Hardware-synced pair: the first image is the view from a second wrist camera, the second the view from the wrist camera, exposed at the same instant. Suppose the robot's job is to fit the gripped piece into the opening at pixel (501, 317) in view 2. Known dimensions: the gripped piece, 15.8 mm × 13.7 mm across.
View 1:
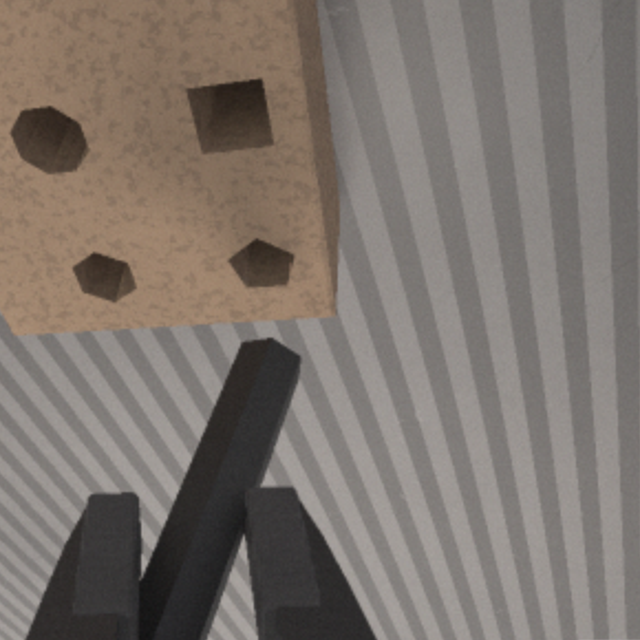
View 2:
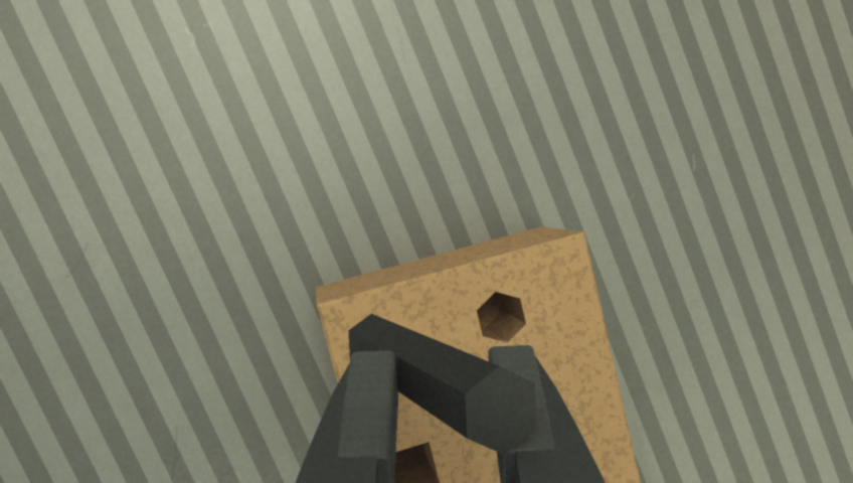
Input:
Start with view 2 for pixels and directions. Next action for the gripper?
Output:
Swing the gripped piece's tail end 11.7 degrees left, pivoting on its tip. Turn it 11.5 degrees counterclockwise, as seen from its tail end. Shift the gripped piece 43 mm right and 2 mm up in the image. Then slide it straight in.
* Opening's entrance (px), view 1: (104, 278)
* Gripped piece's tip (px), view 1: (270, 360)
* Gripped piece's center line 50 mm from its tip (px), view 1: (196, 552)
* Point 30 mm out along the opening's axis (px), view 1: (77, 368)
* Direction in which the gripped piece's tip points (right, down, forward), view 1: [0.35, -0.73, 0.58]
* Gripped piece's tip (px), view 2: (373, 341)
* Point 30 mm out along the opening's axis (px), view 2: (530, 335)
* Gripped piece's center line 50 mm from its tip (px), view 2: (441, 378)
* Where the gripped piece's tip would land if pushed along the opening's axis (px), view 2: (366, 327)
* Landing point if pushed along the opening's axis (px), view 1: (277, 291)
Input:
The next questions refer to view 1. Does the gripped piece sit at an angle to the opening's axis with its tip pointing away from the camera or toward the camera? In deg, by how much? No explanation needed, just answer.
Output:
Toward, 3.4 degrees
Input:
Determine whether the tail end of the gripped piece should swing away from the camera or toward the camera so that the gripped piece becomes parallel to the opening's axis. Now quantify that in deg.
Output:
Toward, 3.4 degrees
